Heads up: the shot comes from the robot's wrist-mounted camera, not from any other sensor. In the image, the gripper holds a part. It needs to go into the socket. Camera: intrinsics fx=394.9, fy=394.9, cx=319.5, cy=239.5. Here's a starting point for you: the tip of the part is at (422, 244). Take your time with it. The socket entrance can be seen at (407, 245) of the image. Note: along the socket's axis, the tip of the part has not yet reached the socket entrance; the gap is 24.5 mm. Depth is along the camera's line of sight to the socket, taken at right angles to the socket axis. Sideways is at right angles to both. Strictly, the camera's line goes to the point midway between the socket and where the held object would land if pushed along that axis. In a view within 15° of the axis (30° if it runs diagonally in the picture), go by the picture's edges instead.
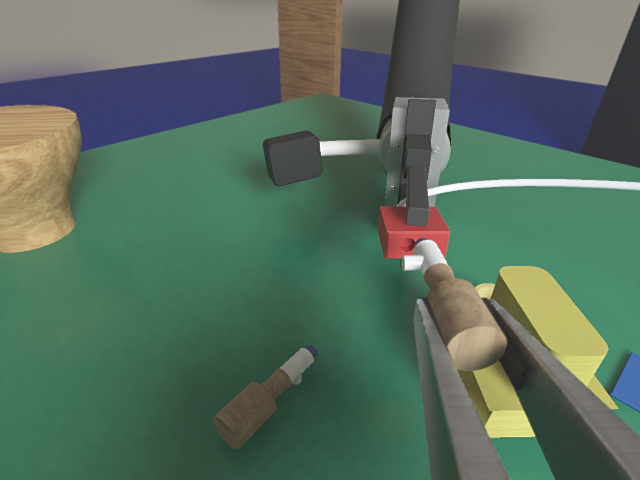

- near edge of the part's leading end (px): (419, 238)
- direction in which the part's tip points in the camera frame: [-0.03, -0.49, 0.87]
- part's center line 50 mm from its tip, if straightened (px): (453, 315)
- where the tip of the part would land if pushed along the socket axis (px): (412, 220)
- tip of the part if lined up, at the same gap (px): (416, 270)
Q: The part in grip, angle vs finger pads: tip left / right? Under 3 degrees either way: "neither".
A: neither
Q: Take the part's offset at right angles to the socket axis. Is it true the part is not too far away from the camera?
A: Yes
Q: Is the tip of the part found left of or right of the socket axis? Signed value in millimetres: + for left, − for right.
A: -6.8
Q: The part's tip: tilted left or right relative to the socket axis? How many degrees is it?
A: left, 2 degrees
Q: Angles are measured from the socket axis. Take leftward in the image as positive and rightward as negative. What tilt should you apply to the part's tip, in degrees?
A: -2°
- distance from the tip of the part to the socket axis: 14.6 mm
